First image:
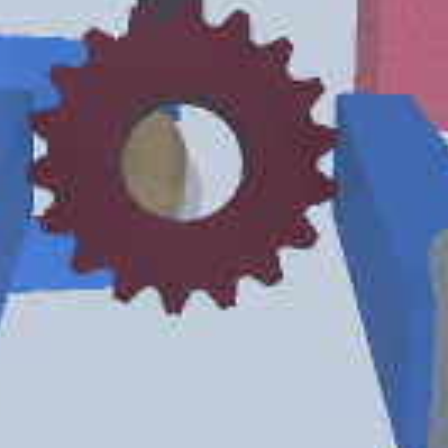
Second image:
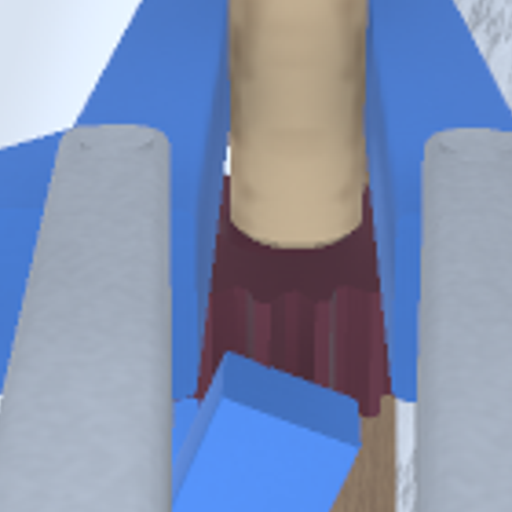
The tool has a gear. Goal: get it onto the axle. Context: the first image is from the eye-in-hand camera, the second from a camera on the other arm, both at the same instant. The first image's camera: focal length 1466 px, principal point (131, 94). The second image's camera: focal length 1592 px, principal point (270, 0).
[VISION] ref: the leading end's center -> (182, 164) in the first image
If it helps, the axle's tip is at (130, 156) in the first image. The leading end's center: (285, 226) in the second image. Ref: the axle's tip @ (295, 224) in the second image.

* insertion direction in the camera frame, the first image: [0.03, 0.12, 0.99]
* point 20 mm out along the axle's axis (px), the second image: (294, 416)
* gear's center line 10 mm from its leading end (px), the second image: (285, 320)
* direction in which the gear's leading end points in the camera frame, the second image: [0.00, -0.95, -0.30]
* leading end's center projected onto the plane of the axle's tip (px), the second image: (286, 198)
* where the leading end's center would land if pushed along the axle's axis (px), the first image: (182, 166)
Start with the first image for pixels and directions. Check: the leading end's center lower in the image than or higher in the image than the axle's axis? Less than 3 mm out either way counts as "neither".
neither
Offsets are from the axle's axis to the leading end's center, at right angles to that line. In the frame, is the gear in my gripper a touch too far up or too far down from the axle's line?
down
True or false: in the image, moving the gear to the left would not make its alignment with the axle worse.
True
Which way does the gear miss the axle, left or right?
right
